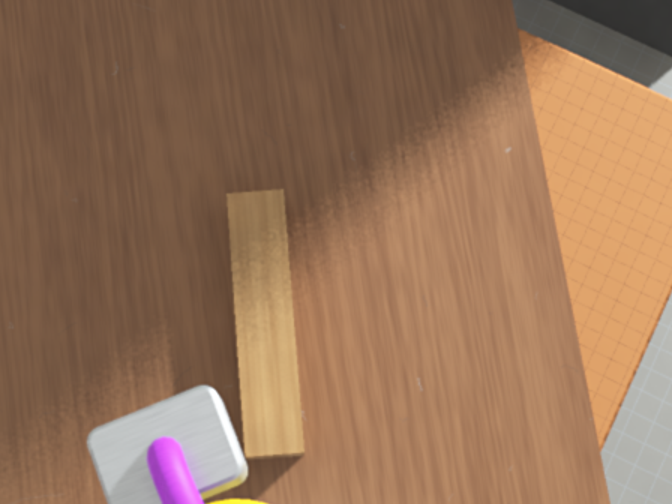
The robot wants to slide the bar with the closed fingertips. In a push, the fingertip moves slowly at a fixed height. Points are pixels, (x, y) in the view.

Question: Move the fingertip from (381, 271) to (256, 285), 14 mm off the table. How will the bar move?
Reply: It slides, and turns counterclockwise by about 20° (seen from above).
